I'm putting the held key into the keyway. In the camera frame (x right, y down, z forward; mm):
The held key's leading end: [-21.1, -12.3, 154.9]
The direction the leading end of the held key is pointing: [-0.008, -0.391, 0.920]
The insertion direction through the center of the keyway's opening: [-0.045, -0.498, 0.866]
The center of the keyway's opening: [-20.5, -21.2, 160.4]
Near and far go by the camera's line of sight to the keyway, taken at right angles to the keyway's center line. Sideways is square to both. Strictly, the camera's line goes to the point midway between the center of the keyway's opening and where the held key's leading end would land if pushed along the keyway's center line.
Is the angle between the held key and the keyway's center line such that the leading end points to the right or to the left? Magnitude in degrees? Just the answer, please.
Right, 3.5°
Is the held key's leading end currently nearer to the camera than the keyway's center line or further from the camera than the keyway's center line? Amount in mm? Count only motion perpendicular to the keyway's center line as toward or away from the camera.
Further, 5 mm
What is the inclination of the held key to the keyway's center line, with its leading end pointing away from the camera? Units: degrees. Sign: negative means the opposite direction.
6.3
